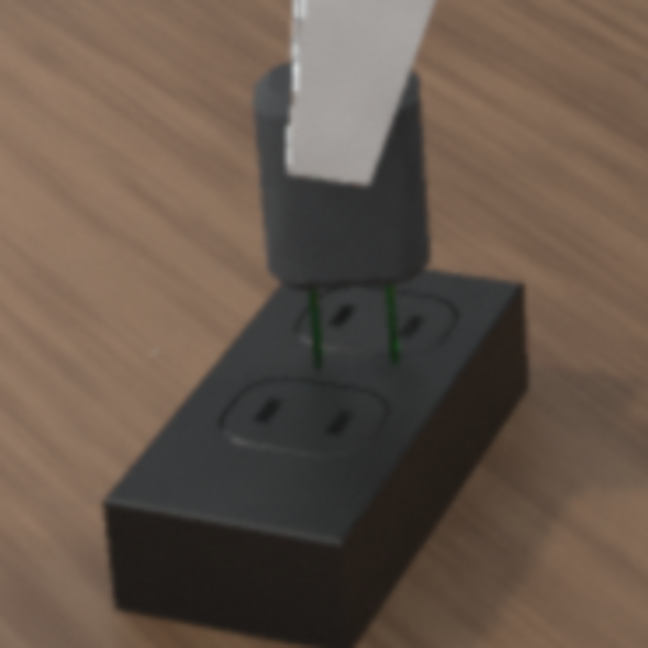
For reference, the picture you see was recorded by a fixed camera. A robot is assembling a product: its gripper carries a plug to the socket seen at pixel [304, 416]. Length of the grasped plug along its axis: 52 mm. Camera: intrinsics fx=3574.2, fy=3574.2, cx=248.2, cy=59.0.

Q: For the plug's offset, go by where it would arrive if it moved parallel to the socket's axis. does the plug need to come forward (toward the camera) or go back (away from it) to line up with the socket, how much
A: forward, 14.4 mm
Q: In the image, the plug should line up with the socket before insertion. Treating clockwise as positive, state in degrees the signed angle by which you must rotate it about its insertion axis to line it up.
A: +23°
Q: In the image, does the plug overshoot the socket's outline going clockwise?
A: No.
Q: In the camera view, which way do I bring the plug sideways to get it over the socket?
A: To the left
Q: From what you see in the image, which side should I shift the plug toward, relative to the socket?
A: The left
